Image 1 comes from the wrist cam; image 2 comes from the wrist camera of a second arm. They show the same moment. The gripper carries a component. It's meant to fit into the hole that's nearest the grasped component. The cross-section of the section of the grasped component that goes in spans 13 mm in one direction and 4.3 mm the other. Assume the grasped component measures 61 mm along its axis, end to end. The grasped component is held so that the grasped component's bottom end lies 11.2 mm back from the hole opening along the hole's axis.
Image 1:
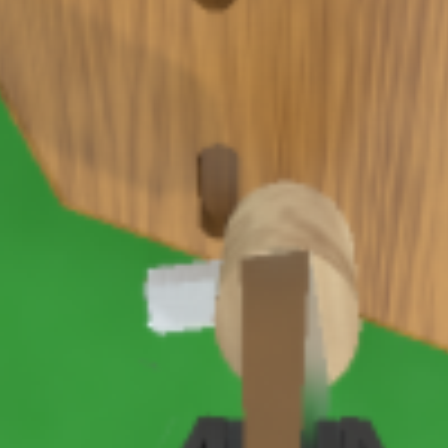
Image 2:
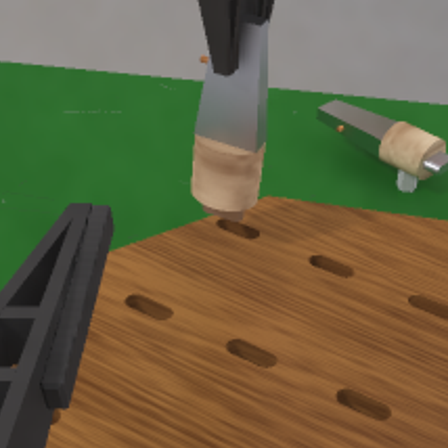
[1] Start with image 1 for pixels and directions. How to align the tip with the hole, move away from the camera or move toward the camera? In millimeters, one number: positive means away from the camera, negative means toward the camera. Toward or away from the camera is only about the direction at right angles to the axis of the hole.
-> +1
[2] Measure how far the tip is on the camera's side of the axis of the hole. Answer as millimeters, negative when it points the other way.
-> +1
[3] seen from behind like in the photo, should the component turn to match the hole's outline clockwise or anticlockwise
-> clockwise
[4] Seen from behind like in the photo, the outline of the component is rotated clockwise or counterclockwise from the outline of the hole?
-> counterclockwise
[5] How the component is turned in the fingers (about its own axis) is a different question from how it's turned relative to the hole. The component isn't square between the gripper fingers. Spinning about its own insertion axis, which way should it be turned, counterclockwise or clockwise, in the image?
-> clockwise
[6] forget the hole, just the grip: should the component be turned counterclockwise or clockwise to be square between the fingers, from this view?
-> clockwise
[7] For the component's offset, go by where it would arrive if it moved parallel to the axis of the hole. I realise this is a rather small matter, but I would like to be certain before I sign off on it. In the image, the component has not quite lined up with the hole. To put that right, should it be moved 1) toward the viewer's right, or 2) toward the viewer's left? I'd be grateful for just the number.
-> 2
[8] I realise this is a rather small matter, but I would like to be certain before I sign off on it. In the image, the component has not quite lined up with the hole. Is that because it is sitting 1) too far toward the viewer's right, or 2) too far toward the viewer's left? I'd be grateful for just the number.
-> 1
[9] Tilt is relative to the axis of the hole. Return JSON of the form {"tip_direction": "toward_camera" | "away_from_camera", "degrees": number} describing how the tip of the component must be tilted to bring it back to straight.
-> {"tip_direction": "toward_camera", "degrees": 2.6}
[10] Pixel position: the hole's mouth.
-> [219, 193]
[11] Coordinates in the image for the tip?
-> [289, 230]
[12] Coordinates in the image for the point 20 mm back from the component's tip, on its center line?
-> [287, 302]
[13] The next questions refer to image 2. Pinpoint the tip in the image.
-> [222, 213]
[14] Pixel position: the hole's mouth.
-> [237, 228]
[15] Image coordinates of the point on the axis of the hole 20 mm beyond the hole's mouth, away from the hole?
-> [241, 173]
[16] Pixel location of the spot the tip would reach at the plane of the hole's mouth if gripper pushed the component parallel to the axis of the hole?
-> [220, 244]
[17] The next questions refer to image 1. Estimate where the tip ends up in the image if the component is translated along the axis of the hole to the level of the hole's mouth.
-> [290, 192]
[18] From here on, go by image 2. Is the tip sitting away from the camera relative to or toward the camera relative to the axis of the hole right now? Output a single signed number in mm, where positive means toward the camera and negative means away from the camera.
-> +9
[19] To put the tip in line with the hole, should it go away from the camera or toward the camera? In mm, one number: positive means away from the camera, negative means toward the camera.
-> +9
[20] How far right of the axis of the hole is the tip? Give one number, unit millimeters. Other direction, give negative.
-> -5
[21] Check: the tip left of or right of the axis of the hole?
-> Left
